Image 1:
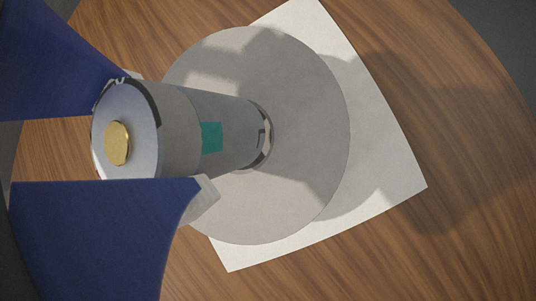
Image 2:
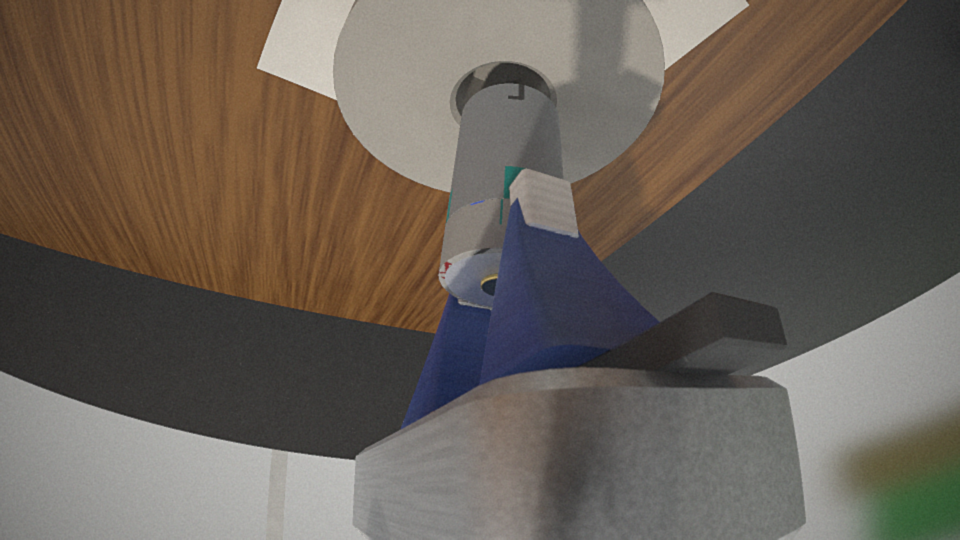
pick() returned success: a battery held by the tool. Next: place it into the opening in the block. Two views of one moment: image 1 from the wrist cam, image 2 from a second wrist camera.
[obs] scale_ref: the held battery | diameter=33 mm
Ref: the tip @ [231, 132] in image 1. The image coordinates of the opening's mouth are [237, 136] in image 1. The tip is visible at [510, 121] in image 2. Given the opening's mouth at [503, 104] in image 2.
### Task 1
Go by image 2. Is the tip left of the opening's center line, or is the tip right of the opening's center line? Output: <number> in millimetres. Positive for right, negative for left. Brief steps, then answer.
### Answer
Tip at [510, 121], opening at [503, 104]
Gap along the axis ≈ 8.7 mm
Pushed straight in, it lands at [509, 105]
Its miss has a component of 5.4 px right
Scale that way ≈ 2.86 px/mm
Offset = 5.4 / 2.86 = 1.9 mm
So: 1.9
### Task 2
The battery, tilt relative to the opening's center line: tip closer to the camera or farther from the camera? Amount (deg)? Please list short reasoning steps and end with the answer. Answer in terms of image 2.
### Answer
Tip at [510, 121]
30 mm back along its center line: [507, 189]
If it were straight, that would be at [515, 190]
The difference has a component of 1.3 px closer to the camera
At about 2.13 px/mm, that's 1.3 / 2.13 = 0.6 mm
Its rear end leans asin(0.6 / 30) = 1° that way, so its tip points farther from the camera
So: farther, 1°
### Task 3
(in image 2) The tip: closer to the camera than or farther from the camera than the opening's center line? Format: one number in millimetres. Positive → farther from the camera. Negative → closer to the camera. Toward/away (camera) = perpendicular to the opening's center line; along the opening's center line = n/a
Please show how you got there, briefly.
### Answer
Image 2: tip at [510, 121], opening at [503, 104]
Image 1: tip at [231, 132], opening at [237, 136]
Let g be the gap along the axis, d the offset away from image 2's camera, and s the offset to the right in image 2
s ≈ 1.9 mm
In image 2 it looks 6.0 mm out along the axis: 0.64 g + 0.76 d - 0.01 s = 6.0
In image 1 it looks 2.6 mm out along the axis: 0.41 g - 0.86 d - 0.29 s = 2.6
Solving: g = 8.8 mm, d = 0.5 mm
So: 0.5
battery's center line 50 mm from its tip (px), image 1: [149, 140]
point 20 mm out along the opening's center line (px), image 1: [217, 135]
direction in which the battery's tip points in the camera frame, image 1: [0.34, -0.07, 0.94]
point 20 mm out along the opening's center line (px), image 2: [506, 144]
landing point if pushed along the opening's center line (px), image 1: [239, 133]
